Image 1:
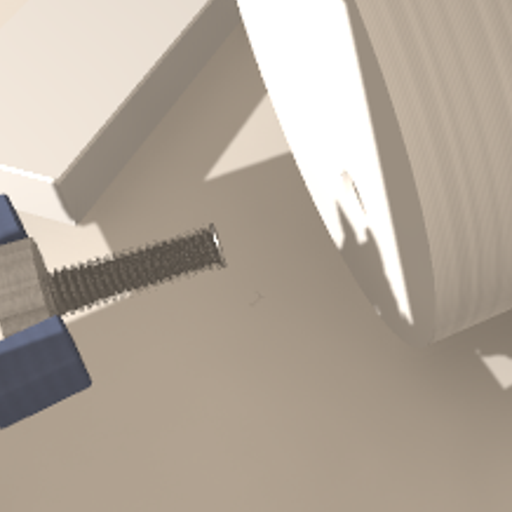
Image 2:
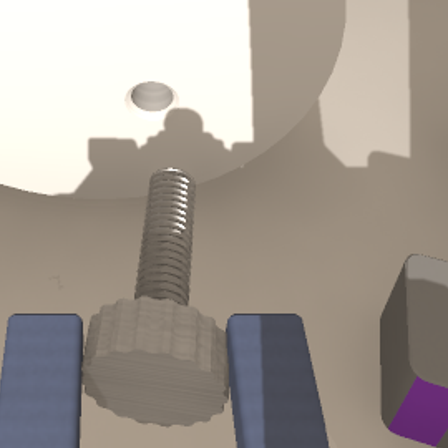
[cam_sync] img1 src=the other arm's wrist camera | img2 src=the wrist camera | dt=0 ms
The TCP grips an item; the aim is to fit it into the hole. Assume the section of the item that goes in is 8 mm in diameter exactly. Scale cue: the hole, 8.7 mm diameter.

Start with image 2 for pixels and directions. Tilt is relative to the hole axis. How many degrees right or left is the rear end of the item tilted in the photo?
5° left.
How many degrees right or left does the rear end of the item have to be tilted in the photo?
5° right.
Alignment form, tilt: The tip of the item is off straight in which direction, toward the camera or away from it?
The tip is off straight by 2° away from the camera.
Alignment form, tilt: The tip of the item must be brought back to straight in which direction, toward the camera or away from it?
The tip must be brought back 2° toward the camera.
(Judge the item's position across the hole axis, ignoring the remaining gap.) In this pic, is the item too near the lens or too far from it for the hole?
Too near
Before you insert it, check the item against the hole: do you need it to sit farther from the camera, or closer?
Farther
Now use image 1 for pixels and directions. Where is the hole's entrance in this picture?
[355, 200]
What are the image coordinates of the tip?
[219, 244]
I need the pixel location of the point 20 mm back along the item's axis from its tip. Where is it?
[93, 282]
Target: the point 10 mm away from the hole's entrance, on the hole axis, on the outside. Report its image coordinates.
[300, 221]
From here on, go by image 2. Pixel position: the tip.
[172, 182]
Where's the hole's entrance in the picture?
[152, 101]
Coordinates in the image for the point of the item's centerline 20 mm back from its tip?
[162, 292]
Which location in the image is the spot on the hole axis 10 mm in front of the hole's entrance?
[150, 139]
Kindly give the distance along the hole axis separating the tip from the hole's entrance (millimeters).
24.4
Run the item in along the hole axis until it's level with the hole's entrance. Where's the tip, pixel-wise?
[172, 81]
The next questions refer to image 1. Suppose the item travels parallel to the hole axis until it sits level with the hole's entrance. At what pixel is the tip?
[359, 190]
